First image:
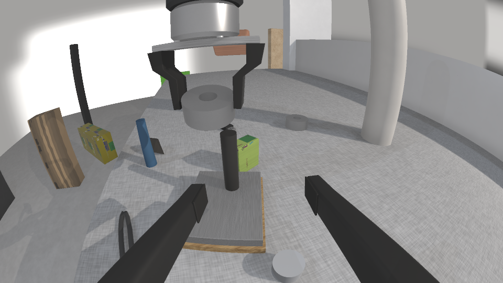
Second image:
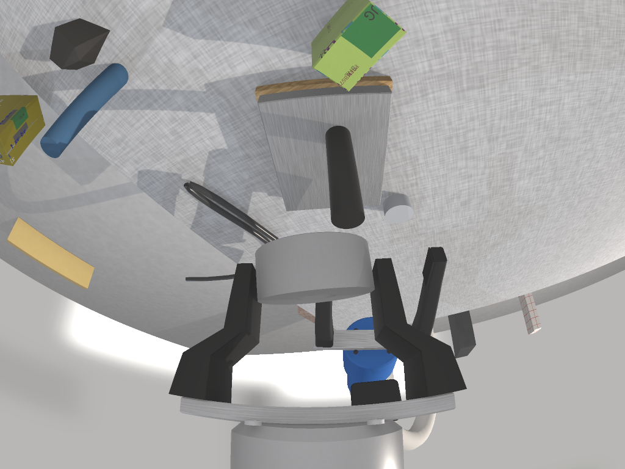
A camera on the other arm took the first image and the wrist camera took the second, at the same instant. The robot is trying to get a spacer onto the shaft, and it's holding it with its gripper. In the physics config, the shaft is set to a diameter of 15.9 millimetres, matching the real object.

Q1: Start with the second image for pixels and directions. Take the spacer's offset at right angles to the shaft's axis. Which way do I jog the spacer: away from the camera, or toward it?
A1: away

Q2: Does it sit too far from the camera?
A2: No.

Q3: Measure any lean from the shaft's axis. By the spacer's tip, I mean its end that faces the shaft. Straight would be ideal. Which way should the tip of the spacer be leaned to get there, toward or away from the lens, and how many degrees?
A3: Away from the lens, 15°

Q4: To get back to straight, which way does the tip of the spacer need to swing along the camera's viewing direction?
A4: Away from the camera

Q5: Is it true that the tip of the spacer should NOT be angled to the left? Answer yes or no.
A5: yes

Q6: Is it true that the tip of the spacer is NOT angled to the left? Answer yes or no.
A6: no

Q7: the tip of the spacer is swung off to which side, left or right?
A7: left

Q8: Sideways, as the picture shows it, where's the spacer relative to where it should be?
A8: Too far left

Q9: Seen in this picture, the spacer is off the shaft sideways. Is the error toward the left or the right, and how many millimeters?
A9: Toward the left, 16.9 mm
